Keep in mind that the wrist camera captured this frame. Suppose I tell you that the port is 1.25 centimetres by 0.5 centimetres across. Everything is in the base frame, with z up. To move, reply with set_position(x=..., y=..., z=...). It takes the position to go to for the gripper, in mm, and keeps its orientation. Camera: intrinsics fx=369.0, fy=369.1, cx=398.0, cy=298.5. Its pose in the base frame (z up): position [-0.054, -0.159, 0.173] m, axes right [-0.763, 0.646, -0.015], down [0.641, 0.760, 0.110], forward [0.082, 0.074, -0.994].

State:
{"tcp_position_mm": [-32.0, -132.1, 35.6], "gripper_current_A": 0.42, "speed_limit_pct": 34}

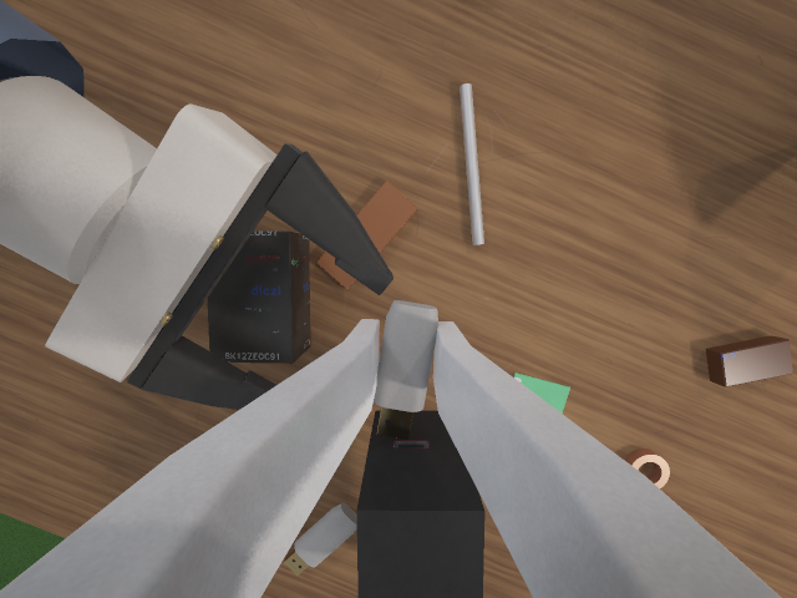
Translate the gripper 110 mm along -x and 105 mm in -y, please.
set_position(x=-142.0, y=-237.1, z=35.6)
